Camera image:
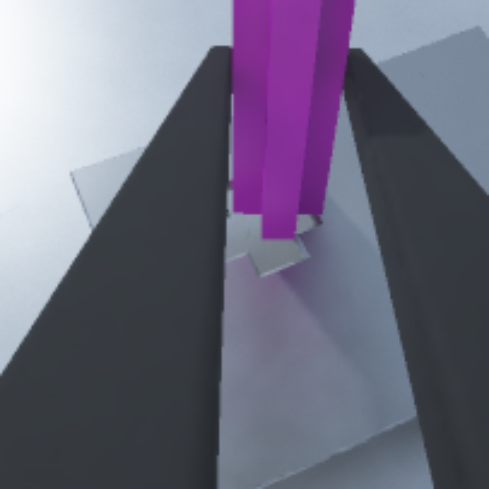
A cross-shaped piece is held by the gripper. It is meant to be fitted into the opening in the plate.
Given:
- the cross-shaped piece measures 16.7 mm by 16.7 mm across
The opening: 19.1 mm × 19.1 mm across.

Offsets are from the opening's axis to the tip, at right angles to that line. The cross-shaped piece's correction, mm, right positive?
-2.9 mm

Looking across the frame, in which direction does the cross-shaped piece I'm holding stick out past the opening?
To the right.

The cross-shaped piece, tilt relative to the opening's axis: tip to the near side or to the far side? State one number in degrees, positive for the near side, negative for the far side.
-0.1

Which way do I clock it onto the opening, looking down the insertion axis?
Counterclockwise

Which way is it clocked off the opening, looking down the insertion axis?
Clockwise

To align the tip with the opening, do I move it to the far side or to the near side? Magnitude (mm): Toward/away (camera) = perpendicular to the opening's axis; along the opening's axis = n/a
Near side, 4.8 mm

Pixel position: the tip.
[277, 199]

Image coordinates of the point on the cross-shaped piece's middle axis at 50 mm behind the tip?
[289, 32]

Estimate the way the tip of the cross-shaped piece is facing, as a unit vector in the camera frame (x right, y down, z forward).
[-0.03, 0.66, 0.75]

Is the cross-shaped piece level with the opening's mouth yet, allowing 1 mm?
Yes

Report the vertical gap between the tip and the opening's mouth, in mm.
0.2 mm

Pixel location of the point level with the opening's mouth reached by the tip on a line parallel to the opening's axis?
[277, 200]

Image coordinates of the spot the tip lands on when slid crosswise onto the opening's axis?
[260, 221]

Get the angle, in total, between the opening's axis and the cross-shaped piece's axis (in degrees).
0.1°
